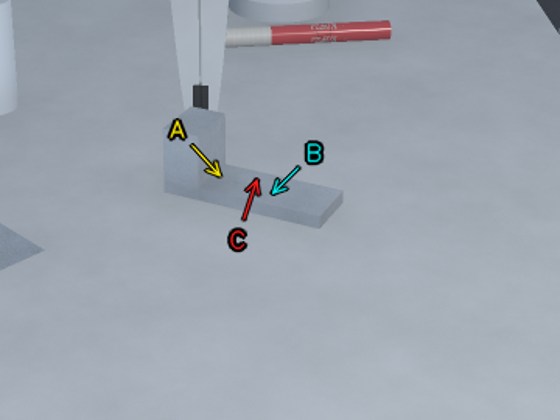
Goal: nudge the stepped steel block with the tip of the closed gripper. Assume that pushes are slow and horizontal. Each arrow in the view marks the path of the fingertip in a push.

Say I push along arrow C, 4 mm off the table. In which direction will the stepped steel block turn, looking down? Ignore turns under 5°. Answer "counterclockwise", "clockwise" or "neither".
counterclockwise
